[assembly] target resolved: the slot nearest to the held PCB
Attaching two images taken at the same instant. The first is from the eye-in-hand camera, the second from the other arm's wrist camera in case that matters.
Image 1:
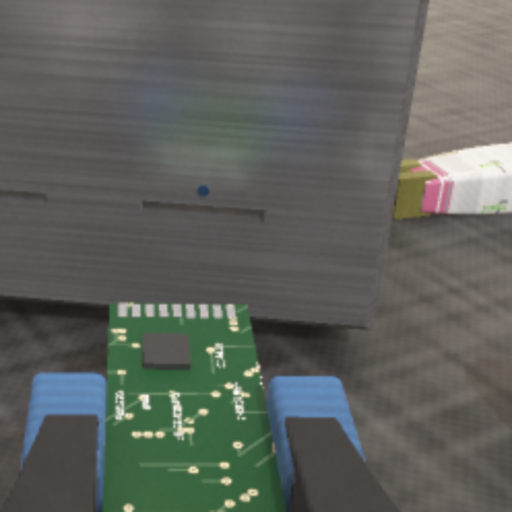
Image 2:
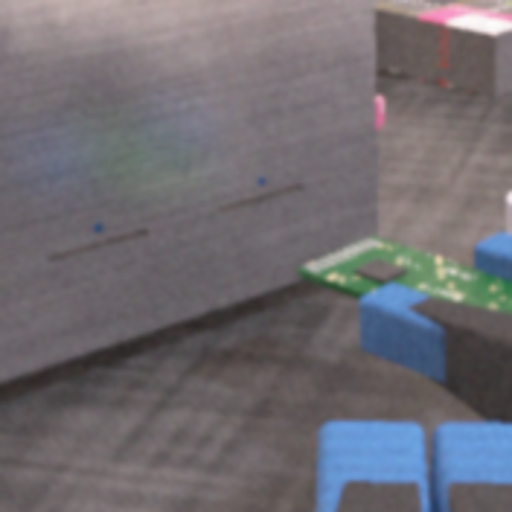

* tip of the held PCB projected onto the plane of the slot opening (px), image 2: (255, 220)
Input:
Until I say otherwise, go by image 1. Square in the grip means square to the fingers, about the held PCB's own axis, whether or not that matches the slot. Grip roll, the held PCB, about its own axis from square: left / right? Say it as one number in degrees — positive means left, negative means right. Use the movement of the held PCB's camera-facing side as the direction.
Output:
0
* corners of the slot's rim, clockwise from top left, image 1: (140, 200), (265, 210), (263, 222), (139, 212)
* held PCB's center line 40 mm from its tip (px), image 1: (192, 485)
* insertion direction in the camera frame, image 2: [-0.64, -0.28, 0.72]
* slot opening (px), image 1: (202, 211)
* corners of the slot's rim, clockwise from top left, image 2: (218, 207), (303, 182), (304, 192), (218, 217)
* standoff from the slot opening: 26.2 mm
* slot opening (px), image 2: (261, 199)
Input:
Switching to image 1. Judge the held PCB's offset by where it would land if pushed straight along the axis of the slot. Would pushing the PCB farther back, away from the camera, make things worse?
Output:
Yes
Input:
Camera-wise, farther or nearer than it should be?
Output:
Farther
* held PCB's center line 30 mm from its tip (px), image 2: (457, 297)
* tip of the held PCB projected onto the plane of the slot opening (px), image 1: (189, 230)
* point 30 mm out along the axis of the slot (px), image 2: (356, 239)
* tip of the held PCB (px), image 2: (336, 255)
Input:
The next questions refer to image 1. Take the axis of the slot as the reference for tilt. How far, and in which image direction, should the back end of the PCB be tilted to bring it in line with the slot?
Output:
7° to the left
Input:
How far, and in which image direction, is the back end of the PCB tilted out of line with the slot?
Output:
7° to the right
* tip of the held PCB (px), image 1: (178, 307)
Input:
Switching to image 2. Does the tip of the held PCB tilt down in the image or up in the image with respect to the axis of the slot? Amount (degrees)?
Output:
down, 3°
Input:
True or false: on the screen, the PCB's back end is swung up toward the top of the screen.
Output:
True
